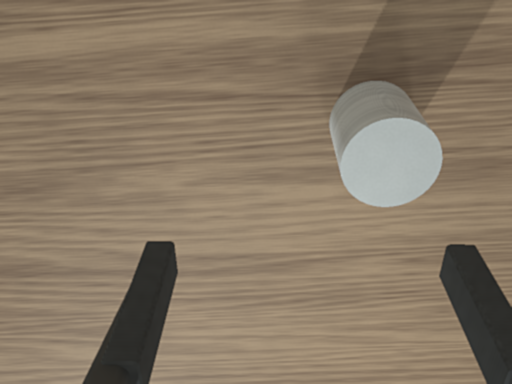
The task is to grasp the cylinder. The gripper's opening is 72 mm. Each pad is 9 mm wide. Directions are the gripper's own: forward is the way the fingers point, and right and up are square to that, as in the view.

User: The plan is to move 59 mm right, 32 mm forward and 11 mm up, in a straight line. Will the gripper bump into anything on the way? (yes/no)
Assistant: no

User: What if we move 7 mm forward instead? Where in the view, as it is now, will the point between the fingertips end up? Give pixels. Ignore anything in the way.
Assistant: [306, 242]

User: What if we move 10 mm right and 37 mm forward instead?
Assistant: [331, 190]

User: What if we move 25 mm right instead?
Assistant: [402, 260]

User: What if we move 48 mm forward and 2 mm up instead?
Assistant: [300, 168]

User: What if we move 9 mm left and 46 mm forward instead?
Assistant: [274, 176]

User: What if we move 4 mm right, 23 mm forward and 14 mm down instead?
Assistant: [315, 247]
